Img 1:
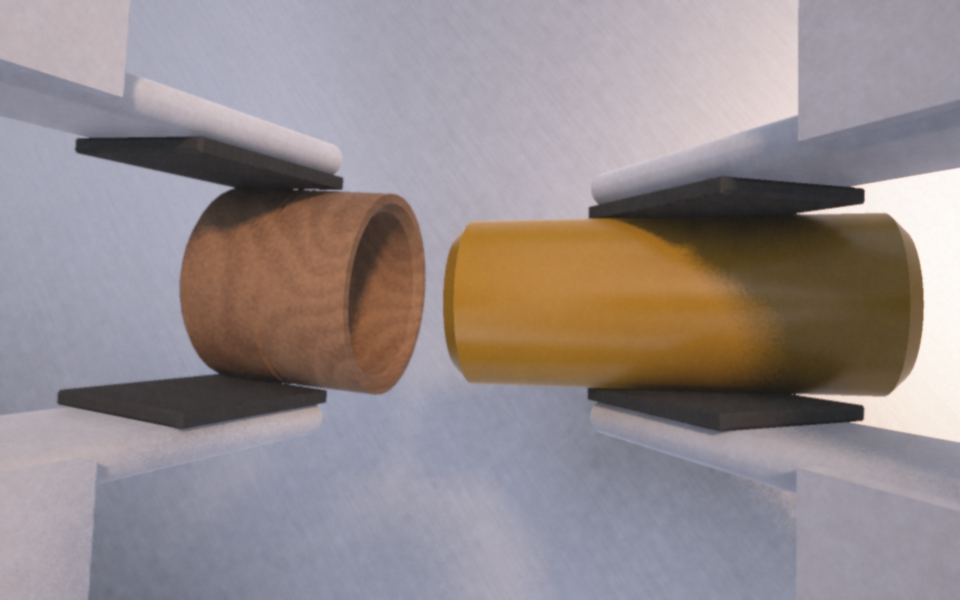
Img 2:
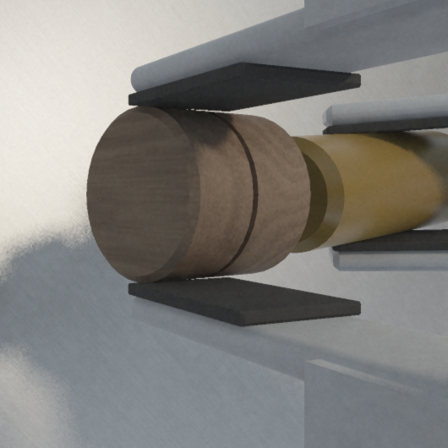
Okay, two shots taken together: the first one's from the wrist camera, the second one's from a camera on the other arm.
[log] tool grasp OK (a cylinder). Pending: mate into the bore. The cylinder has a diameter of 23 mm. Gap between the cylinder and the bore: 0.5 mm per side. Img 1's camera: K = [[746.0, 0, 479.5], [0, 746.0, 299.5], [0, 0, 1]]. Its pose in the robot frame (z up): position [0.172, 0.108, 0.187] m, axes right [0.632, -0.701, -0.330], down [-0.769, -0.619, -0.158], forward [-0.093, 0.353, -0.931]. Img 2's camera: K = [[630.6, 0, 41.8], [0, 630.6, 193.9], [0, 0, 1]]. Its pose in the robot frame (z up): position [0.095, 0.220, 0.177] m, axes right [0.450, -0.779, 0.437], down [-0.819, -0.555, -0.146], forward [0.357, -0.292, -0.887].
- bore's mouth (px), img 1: (389, 294)
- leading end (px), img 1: (461, 302)
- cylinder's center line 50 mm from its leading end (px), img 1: (842, 304)
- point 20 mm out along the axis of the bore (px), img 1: (522, 306)
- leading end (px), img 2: (282, 195)
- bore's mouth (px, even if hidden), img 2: (242, 194)
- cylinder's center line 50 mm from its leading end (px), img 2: (415, 179)
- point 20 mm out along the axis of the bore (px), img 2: (312, 194)
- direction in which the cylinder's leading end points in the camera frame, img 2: [-0.84, 0.08, -0.54]
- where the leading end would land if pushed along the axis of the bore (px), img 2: (242, 195)
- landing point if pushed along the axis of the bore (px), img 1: (389, 296)
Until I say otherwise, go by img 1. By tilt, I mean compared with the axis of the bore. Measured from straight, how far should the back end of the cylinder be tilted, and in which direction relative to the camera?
3°, toward the camera
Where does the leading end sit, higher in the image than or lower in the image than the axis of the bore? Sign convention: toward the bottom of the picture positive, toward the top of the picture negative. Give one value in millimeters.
0.2
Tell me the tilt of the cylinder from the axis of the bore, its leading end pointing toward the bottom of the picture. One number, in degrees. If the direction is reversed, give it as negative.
4
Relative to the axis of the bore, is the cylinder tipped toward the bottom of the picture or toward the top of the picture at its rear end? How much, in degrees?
up, 4°
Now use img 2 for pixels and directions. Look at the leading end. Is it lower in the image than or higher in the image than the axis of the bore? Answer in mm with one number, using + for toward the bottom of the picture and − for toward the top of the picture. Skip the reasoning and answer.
0.2
